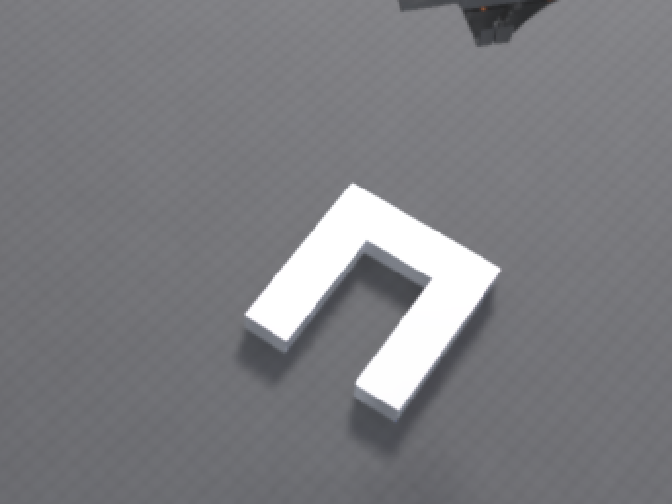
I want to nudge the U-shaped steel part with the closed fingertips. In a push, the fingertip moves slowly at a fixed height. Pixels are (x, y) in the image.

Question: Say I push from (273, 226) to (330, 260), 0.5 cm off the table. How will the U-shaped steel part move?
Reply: It slides along with almost no turn.

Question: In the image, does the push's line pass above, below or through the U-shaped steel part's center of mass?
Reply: Through it

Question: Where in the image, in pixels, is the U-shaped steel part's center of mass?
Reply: (379, 289)

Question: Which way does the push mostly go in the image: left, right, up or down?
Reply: right
